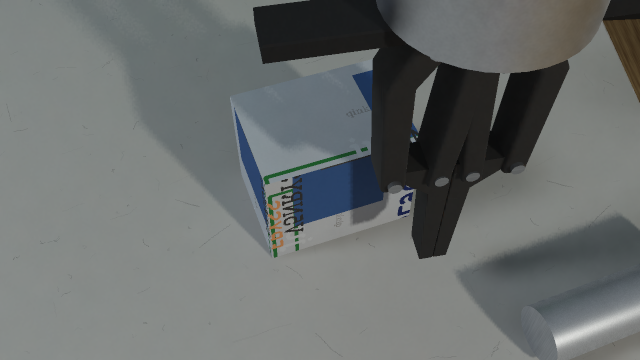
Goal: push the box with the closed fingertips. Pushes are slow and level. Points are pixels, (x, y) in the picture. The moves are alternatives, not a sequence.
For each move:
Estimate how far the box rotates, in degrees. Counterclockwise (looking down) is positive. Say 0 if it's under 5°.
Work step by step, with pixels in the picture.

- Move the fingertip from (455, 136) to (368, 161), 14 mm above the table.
Center of mass: (323, 158)
The line of the push goes through the center of mass.
That leaves almost no lever to turn it.
Answer: 0

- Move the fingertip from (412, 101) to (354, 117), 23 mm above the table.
Center of mass: (323, 158)
Looking along the push, its line passes 19 mm right of the center of mass.
Pushing on the right turns it counterclockwise.
Answer: 12

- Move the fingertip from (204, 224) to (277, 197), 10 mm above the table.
Center of mass: (323, 158)
The line of the push goes through the center of mass.
That leaves almost no lever to turn it.
Answer: 0
